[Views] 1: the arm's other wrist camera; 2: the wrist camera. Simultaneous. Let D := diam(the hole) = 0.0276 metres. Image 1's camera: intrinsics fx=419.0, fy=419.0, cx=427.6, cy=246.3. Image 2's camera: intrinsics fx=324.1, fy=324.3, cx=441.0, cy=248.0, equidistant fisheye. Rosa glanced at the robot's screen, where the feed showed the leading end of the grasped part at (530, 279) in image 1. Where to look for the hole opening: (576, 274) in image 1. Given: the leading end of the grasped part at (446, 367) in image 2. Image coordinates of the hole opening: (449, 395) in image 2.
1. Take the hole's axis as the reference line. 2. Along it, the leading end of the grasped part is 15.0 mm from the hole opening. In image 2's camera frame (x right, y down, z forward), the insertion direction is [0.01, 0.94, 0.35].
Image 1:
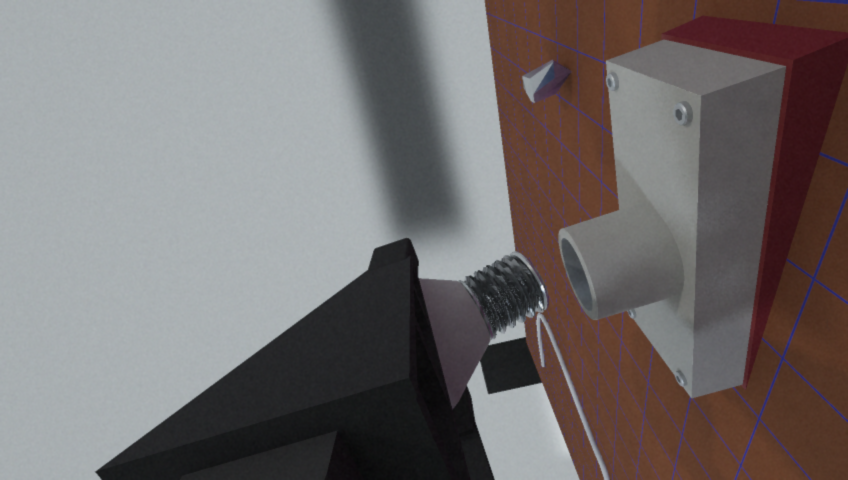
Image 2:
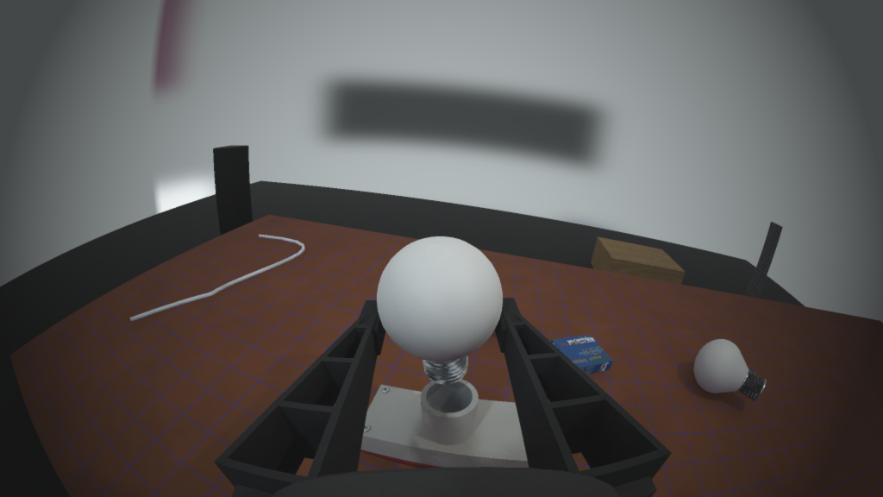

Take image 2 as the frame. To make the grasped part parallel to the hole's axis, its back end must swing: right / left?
right
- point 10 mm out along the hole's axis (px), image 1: (548, 282)
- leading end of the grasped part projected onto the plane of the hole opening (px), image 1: (568, 267)
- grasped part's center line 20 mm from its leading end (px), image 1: (485, 303)
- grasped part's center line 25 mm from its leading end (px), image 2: (443, 342)
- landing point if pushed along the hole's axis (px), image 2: (446, 385)
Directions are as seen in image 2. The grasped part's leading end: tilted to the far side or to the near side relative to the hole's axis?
far side
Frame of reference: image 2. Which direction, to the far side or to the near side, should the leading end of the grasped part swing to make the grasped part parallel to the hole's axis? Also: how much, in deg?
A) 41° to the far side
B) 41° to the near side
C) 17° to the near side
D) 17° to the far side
C
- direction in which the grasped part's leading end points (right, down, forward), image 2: [0.06, 0.79, 0.61]
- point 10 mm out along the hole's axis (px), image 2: (449, 384)
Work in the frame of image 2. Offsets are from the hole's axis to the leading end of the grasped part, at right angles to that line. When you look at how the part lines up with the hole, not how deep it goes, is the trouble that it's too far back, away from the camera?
Yes
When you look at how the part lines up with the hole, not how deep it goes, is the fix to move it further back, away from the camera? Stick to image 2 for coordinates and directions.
No
